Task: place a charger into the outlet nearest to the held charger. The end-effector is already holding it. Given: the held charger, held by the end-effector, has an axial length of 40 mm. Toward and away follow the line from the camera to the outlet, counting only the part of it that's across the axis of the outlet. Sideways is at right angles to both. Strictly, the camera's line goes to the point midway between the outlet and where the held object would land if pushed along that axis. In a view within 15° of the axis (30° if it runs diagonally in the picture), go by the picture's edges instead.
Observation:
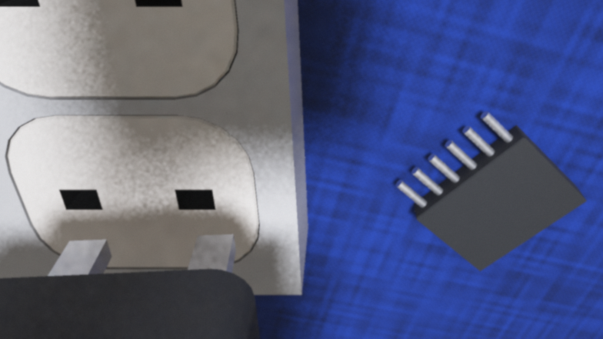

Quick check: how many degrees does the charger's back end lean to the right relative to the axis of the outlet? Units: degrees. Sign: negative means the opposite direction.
3.0

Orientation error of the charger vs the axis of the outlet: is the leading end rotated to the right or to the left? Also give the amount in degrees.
left, 3.0°

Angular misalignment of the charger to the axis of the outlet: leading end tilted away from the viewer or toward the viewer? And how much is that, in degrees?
away, 1.9°

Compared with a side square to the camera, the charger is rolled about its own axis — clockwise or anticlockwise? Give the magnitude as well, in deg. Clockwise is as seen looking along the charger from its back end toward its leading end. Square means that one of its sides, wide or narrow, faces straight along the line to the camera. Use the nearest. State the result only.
anticlockwise, 26.2°

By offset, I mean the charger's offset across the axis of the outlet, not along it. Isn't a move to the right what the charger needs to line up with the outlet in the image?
No

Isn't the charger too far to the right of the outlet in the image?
Yes

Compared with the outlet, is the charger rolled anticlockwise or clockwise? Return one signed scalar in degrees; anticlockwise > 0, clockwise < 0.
0.0

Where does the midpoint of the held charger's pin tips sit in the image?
(155, 244)

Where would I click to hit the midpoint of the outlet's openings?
(138, 199)

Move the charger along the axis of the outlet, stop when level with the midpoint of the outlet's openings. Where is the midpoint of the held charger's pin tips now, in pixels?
(171, 211)

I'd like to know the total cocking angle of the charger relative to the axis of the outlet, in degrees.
3.6°
